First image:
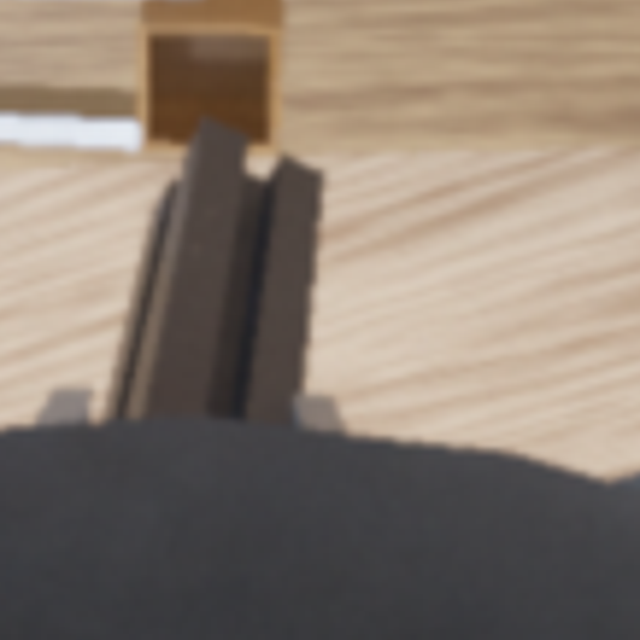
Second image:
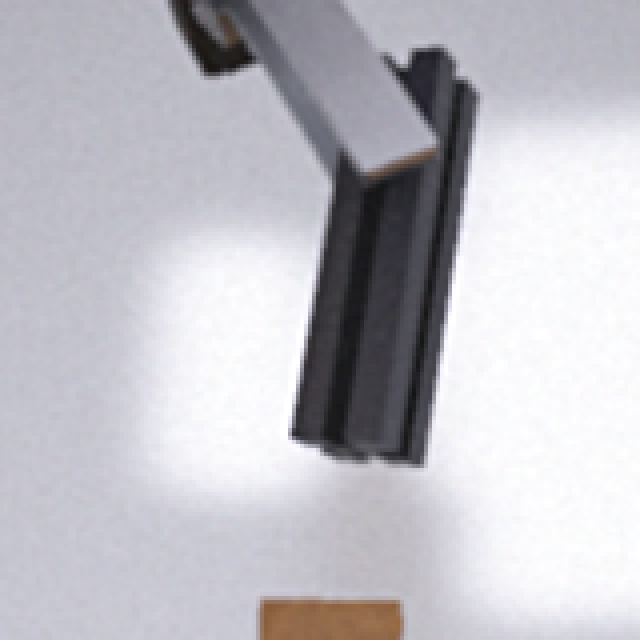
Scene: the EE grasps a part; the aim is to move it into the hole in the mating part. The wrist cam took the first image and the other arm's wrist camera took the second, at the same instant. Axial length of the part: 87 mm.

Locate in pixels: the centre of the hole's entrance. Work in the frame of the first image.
(210, 89)

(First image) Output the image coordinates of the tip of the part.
(237, 191)

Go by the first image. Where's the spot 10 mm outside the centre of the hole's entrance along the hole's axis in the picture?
(210, 114)

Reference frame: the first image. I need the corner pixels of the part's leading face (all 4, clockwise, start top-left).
(205, 117), (325, 172), (266, 260), (151, 209)

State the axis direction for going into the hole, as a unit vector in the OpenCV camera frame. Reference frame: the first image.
[0.01, -0.61, 0.80]

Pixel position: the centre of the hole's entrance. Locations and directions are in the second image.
(335, 608)

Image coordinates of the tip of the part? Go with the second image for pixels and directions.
(357, 453)

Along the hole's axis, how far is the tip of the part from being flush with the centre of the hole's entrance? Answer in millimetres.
31.0 mm

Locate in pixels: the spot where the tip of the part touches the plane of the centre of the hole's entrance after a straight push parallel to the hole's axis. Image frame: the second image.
(353, 611)

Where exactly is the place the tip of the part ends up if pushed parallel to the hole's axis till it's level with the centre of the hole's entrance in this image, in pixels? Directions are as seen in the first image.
(234, 105)

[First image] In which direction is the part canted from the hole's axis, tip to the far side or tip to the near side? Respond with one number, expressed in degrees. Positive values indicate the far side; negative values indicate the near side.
-8

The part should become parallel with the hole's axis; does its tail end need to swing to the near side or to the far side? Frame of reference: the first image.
Near side

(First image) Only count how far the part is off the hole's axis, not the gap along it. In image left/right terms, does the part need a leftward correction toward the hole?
Yes

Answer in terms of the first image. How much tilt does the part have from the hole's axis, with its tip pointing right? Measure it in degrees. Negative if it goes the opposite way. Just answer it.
6

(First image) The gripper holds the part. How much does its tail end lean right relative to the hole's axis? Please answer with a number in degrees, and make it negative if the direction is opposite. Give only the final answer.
-6

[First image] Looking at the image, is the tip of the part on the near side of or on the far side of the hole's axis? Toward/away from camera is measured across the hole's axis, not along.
Far side

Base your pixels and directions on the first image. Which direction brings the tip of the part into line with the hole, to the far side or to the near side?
Near side

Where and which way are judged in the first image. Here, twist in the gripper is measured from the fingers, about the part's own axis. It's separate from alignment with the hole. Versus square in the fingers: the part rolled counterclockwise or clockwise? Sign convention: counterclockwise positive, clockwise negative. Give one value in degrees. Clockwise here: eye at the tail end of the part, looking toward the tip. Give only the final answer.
-24

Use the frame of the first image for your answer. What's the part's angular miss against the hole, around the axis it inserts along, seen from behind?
24 degrees clockwise

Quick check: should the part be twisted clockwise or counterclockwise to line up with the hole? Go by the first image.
counterclockwise
